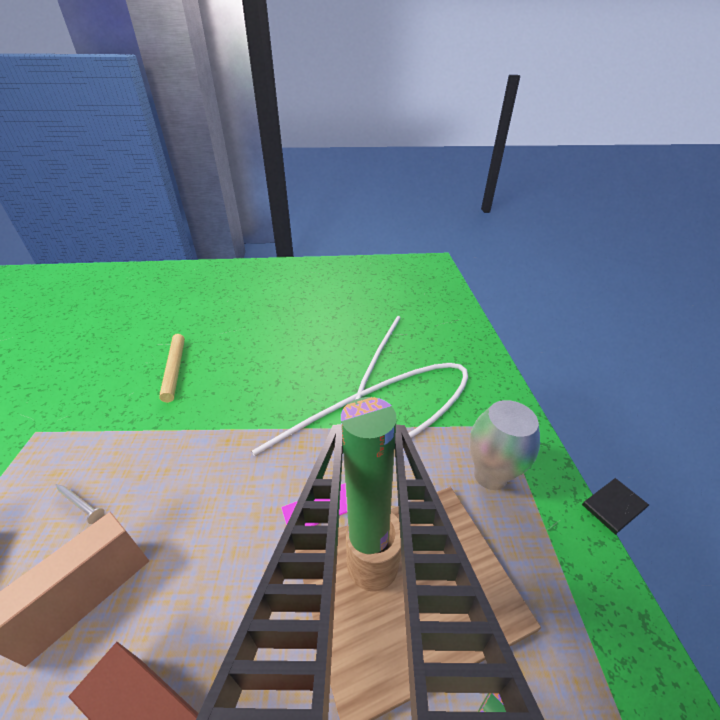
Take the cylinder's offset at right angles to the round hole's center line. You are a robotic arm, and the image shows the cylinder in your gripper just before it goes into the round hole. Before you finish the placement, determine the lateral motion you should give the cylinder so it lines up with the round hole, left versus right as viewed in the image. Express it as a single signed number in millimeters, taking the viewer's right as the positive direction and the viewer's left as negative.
+2.7 mm
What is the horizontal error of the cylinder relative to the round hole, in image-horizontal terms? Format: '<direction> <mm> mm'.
left 2.7 mm
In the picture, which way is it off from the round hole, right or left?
left
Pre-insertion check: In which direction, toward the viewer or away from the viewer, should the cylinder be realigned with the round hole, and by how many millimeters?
Away from the viewer, 18.5 mm
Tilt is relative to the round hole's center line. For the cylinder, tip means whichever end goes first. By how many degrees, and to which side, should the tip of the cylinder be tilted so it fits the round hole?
2° to the left
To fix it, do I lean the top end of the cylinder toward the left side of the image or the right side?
Right side
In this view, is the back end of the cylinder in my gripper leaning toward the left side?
Yes
